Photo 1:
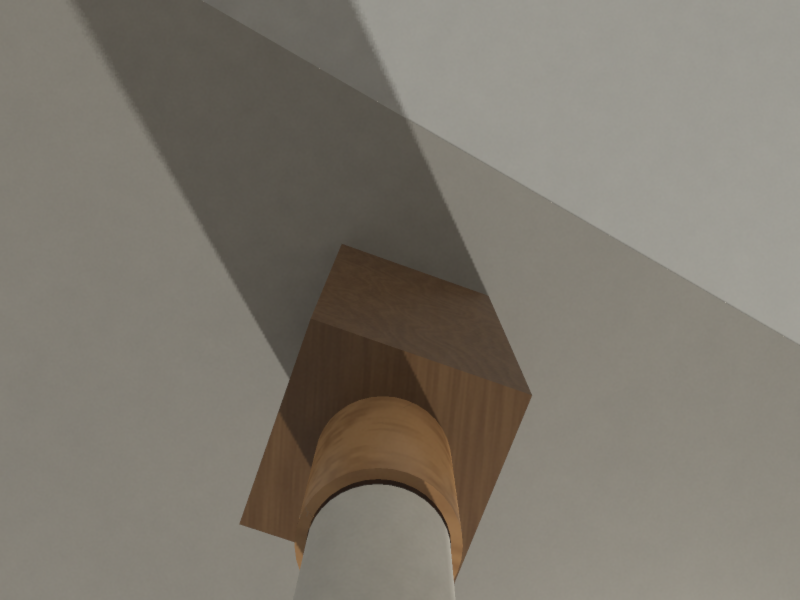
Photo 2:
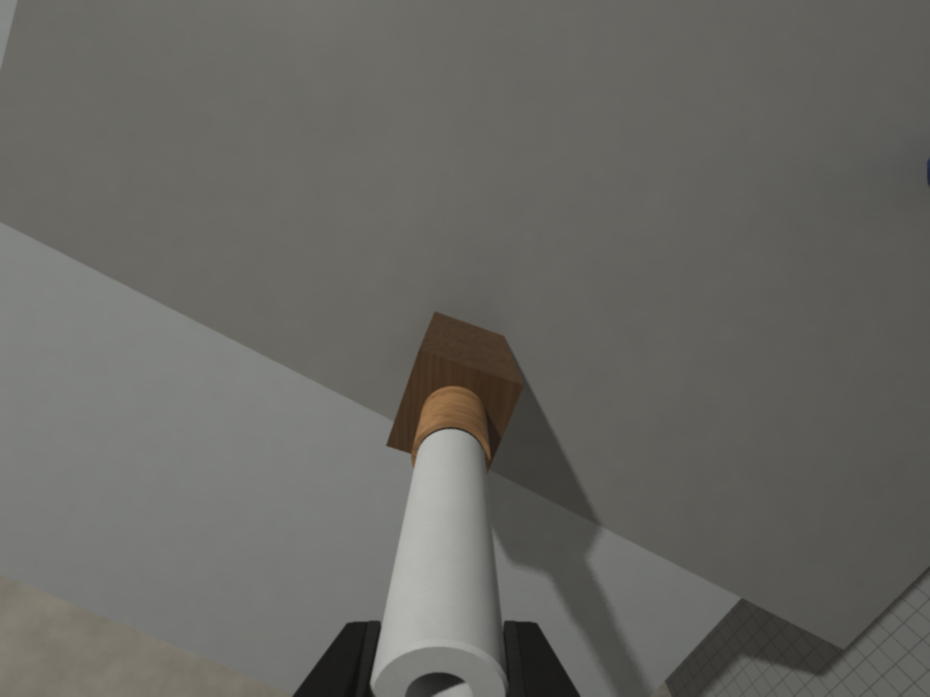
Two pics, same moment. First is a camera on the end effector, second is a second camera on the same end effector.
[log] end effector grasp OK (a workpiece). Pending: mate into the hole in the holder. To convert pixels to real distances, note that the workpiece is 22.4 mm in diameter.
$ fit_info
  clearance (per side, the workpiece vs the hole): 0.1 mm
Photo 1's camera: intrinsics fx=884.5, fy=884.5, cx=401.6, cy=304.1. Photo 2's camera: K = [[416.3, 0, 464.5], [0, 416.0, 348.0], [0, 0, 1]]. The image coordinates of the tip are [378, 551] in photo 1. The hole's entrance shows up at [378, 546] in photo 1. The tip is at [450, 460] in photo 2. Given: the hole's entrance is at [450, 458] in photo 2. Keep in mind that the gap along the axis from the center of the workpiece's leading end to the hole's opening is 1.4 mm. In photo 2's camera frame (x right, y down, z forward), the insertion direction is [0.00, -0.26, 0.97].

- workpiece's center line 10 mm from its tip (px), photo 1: [376, 586]
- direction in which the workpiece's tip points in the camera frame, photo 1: [0.01, -0.23, 0.97]
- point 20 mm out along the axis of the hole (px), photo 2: [448, 494]
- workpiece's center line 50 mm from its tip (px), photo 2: [444, 582]
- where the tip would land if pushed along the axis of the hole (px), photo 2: [450, 458]
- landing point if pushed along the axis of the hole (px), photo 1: [378, 547]

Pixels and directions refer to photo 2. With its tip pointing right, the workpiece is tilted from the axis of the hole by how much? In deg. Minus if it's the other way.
0

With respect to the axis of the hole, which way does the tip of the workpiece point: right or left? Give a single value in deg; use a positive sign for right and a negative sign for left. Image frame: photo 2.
0
